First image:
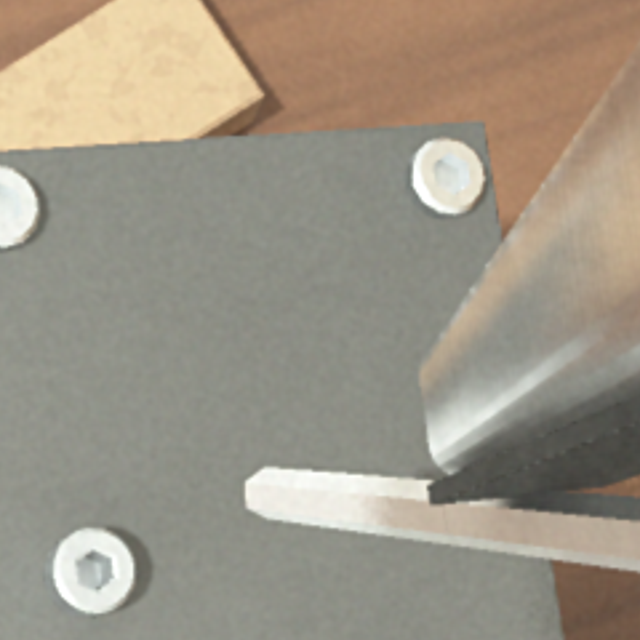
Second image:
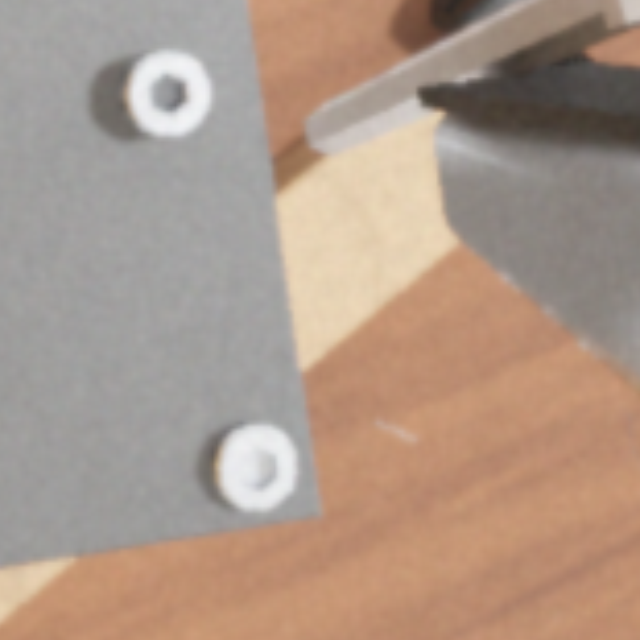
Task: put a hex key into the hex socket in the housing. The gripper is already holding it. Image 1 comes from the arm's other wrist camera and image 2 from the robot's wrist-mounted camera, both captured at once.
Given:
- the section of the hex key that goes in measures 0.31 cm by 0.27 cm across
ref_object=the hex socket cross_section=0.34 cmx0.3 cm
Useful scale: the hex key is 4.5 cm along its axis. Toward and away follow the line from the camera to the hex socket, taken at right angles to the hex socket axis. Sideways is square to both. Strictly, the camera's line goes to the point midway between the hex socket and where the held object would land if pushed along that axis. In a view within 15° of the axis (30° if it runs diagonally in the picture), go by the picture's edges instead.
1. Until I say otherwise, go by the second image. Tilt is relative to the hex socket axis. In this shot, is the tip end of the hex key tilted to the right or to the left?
It's tilted to the right.

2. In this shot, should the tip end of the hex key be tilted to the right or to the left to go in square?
It should be tilted to the left.

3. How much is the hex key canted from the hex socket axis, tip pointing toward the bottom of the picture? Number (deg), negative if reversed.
13

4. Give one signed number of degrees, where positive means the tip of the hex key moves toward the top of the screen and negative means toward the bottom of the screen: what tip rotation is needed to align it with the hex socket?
13

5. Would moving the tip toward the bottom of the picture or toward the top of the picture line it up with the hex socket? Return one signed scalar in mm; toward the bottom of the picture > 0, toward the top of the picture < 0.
0
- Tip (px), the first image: [264, 493]
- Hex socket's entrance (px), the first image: [97, 569]
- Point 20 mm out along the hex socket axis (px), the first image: [178, 531]
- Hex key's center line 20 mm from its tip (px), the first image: [429, 511]
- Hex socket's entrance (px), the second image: [169, 94]
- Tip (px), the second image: [327, 131]
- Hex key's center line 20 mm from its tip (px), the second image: [437, 78]
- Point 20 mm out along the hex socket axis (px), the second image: [241, 114]
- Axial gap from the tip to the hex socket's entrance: 37 mm
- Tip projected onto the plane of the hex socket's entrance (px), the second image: [174, 90]
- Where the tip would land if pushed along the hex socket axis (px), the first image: [92, 573]
